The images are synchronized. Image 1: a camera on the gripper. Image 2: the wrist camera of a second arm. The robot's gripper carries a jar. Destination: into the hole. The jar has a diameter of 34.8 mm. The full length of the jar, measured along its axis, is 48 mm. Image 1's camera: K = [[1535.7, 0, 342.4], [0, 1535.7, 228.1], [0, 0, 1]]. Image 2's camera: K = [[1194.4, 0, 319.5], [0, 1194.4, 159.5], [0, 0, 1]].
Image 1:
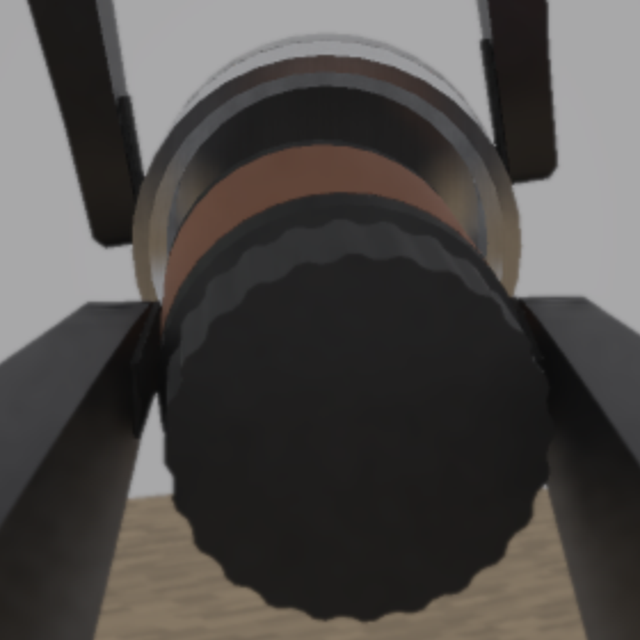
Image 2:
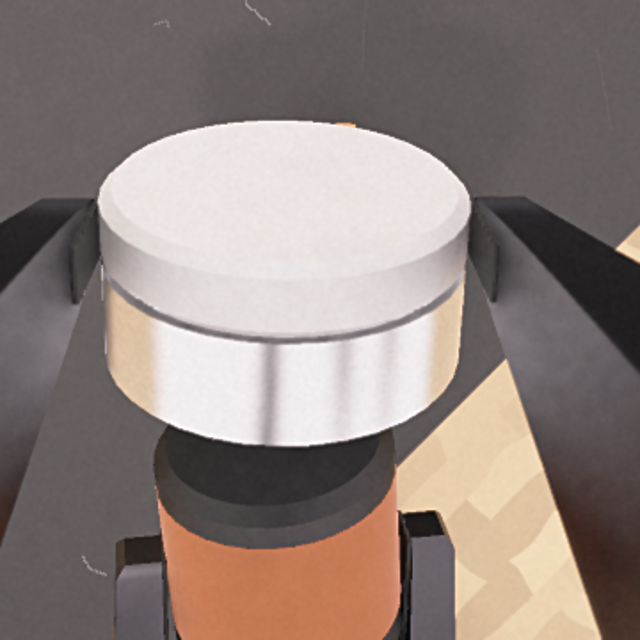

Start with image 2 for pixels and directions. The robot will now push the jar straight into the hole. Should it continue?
Not yet. Swing the jar's back end 5 deg left, pivoting on its leading end. Then slide it straight in.
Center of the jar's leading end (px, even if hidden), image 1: (317, 286)
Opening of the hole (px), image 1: (327, 249)
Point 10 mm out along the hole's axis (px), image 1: (326, 270)
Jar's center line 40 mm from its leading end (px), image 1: (351, 408)
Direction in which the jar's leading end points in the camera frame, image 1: [-0.09, -0.24, 0.97]
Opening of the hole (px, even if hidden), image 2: (282, 340)
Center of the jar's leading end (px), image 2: (273, 435)
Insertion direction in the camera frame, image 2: [0.03, -0.92, -0.38]
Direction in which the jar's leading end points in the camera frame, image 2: [-0.06, -0.92, -0.39]
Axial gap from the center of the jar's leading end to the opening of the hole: 16 mm
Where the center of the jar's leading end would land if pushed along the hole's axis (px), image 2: (274, 340)
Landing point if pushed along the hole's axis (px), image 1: (318, 250)
